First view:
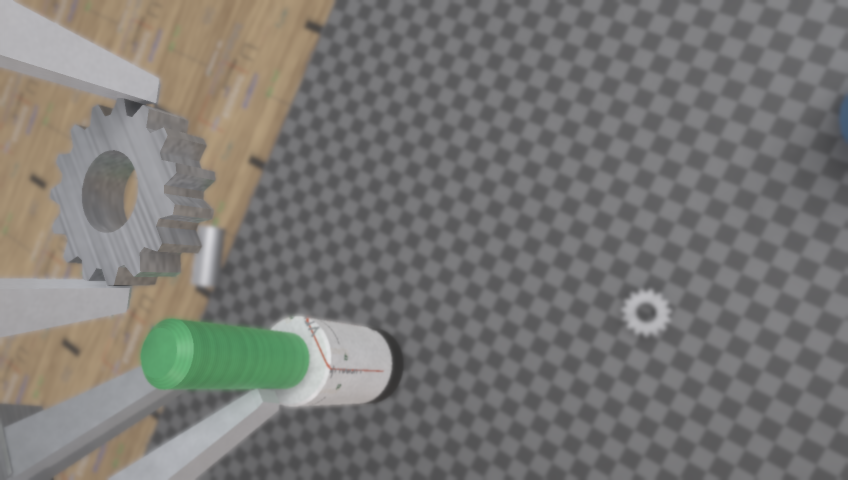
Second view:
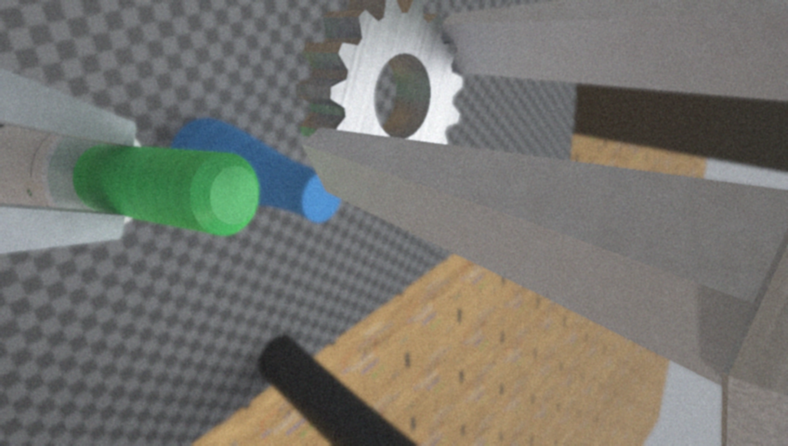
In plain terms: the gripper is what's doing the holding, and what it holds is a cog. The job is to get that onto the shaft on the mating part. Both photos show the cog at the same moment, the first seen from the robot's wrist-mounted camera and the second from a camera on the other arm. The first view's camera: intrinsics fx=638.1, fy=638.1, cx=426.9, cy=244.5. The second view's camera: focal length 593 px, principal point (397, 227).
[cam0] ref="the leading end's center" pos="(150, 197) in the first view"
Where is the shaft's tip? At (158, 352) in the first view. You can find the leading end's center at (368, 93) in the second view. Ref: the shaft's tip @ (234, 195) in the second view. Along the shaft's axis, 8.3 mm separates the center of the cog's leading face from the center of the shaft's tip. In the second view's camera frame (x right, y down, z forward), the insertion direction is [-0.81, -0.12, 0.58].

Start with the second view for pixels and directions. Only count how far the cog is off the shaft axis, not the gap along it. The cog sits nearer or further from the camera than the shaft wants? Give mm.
Further, 18.2 mm.
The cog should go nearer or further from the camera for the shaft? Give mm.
Nearer, 18.2 mm.
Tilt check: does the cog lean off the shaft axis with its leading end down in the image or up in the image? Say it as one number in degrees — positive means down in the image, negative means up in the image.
-5
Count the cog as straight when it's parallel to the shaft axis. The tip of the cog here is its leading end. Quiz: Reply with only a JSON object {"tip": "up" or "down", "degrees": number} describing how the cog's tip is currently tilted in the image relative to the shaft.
{"tip": "up", "degrees": 5}
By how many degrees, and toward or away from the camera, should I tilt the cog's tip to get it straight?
6 degrees, toward the camera.
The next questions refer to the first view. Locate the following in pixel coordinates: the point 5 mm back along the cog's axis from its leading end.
(122, 193)
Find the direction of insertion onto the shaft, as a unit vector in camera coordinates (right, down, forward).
[0.42, 0.20, 0.88]
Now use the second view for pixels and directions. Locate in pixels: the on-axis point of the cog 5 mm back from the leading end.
(392, 95)
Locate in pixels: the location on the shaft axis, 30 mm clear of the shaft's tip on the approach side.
(411, 219)
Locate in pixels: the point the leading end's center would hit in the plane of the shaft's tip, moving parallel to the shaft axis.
(328, 94)
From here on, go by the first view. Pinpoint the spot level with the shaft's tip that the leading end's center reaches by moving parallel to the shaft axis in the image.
(190, 210)
